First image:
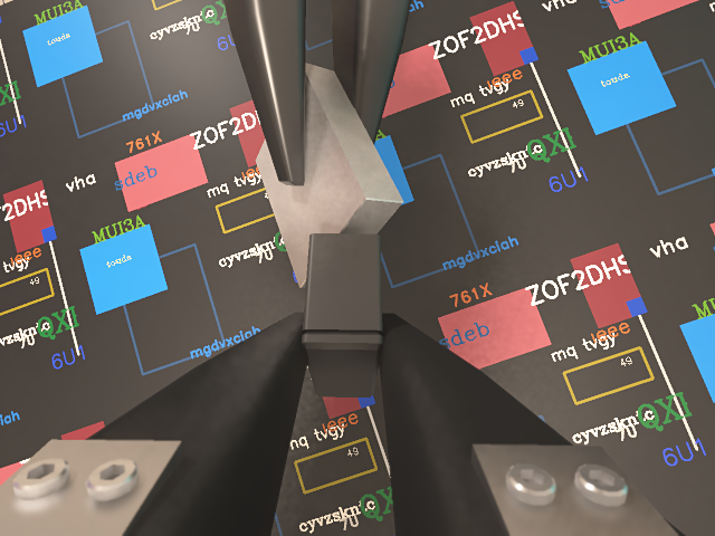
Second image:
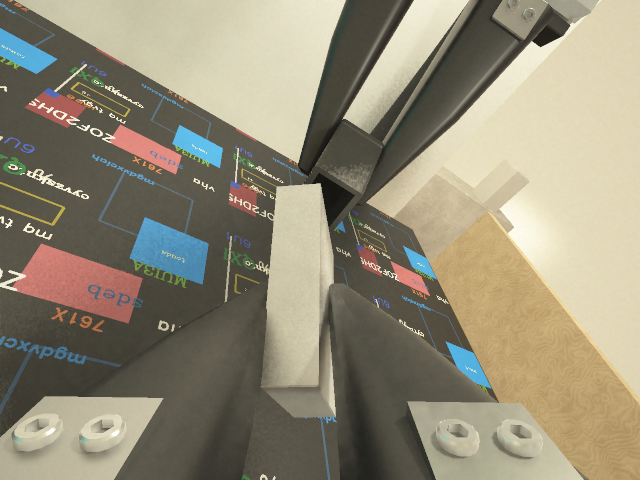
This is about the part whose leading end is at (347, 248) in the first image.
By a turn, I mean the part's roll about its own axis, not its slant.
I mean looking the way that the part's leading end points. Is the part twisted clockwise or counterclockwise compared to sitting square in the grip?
counterclockwise
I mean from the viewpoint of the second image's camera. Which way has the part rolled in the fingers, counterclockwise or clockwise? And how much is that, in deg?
counterclockwise, 8°
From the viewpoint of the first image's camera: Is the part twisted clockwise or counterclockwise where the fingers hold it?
clockwise
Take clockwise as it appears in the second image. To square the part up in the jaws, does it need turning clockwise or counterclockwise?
clockwise
